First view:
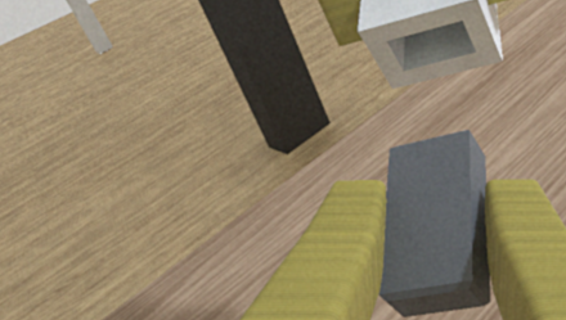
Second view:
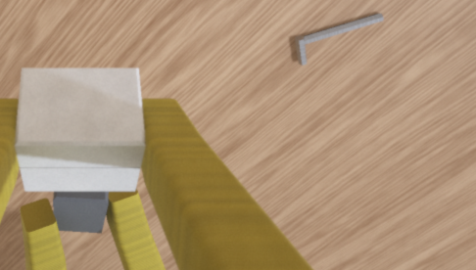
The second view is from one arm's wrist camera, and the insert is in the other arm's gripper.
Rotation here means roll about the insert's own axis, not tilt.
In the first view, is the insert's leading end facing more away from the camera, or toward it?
Away

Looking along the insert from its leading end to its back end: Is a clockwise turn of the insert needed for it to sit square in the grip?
No
